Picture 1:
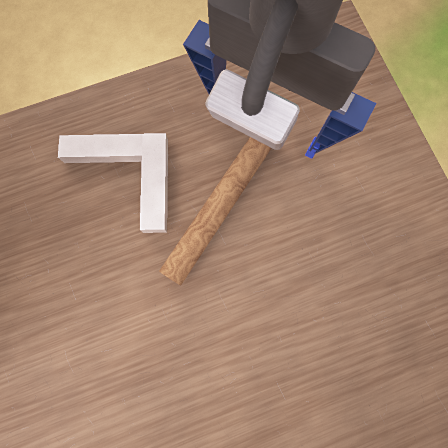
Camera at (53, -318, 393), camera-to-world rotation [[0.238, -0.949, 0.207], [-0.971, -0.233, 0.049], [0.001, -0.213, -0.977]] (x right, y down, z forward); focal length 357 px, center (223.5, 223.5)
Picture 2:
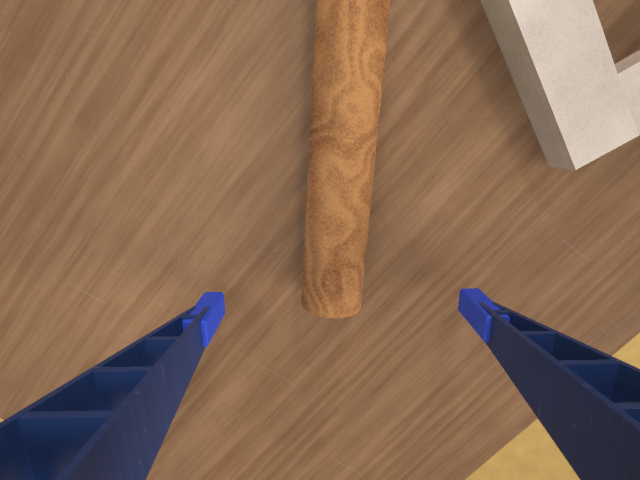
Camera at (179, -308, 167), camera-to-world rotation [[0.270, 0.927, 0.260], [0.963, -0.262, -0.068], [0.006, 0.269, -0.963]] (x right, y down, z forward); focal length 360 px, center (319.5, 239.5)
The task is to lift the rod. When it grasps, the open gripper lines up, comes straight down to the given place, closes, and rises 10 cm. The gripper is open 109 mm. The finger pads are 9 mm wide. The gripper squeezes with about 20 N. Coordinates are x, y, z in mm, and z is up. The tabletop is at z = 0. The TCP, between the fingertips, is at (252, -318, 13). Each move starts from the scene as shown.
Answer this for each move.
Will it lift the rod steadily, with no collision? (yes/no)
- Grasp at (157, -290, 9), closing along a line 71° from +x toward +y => yes
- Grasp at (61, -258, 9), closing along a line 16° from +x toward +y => no
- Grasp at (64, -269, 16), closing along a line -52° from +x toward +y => no
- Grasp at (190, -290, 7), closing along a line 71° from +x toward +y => yes
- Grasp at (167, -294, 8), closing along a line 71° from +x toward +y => yes
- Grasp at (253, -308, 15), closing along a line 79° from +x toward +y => yes
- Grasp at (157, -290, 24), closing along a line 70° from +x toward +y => no
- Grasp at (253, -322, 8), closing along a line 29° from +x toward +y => no
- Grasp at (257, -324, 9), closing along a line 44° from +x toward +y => no
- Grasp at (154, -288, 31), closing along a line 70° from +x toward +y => no
